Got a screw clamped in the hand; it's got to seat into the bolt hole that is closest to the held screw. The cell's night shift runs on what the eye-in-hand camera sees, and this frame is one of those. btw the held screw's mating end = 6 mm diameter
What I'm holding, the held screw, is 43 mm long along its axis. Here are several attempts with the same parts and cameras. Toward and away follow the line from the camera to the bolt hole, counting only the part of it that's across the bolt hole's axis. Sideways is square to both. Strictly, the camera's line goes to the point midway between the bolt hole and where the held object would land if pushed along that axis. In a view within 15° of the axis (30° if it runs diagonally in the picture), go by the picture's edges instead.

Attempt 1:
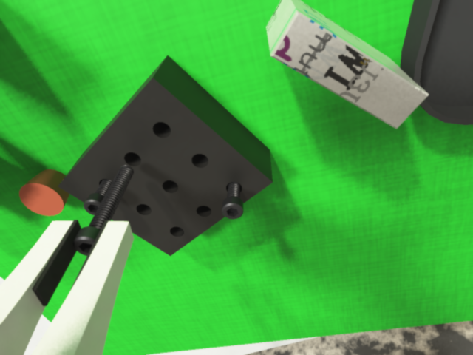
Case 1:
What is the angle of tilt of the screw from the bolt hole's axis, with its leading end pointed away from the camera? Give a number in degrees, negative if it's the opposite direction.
0.0
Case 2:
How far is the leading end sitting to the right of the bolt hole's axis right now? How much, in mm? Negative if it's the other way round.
0
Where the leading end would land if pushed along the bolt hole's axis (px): [132, 159]
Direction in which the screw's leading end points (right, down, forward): [0.04, -0.60, 0.80]

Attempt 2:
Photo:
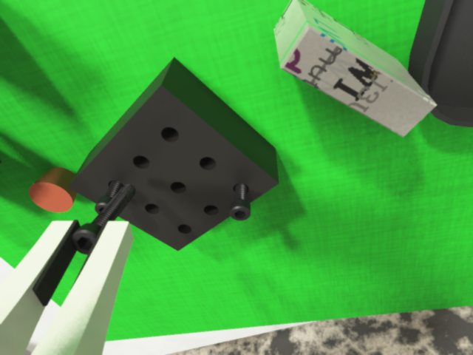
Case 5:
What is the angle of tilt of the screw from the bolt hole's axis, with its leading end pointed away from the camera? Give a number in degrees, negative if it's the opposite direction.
17.5
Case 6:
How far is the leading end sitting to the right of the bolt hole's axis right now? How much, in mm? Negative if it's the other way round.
0
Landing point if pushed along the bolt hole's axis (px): [136, 173]
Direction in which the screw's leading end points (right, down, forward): [0.03, -0.36, 0.93]
